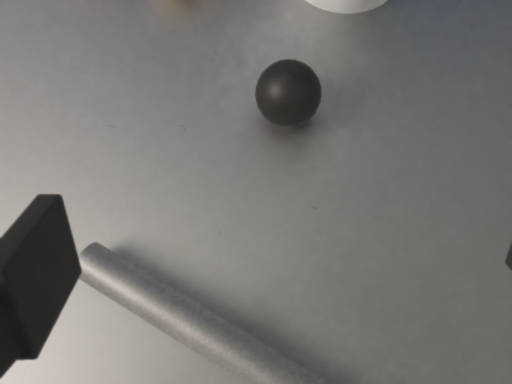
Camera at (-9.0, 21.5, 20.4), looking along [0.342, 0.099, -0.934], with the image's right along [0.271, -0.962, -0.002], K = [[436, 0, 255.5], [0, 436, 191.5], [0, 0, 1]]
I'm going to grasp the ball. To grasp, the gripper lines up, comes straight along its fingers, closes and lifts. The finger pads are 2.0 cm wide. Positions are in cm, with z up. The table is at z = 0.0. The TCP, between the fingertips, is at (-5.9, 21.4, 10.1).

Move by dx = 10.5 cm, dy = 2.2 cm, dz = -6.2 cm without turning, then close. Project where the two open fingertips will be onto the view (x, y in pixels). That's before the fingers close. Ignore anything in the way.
(176, 46) and (408, 42)

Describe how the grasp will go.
It slips out of the fingers as they lift.

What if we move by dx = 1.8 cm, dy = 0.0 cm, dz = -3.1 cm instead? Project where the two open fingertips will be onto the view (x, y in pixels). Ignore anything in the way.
(134, 207) and (466, 200)

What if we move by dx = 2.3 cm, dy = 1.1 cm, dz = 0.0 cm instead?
(71, 144) and (479, 135)

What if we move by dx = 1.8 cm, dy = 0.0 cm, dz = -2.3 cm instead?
(127, 199) and (478, 191)
